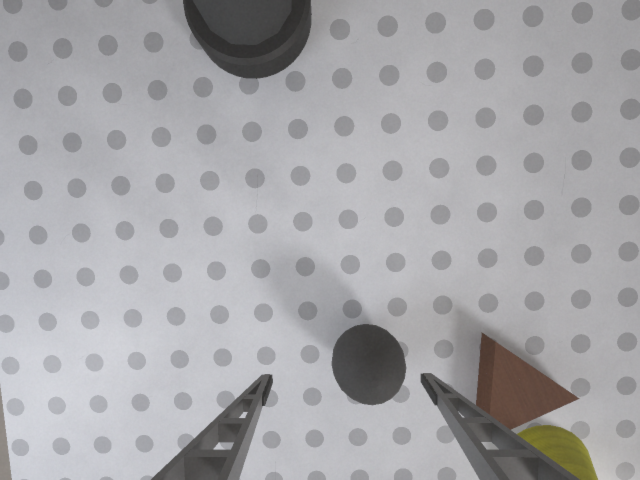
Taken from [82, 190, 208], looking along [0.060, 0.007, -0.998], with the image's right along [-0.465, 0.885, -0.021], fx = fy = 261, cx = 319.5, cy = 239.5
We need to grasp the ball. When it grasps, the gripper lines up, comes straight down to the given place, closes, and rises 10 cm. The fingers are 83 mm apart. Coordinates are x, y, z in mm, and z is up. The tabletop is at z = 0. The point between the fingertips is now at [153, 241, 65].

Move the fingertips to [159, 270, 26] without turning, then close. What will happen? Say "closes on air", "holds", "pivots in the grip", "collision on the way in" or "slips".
holds

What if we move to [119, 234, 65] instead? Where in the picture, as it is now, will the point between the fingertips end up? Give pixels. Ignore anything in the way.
[363, 320]

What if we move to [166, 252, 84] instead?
[357, 433]

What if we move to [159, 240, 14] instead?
[336, 345]

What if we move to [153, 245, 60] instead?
[351, 376]
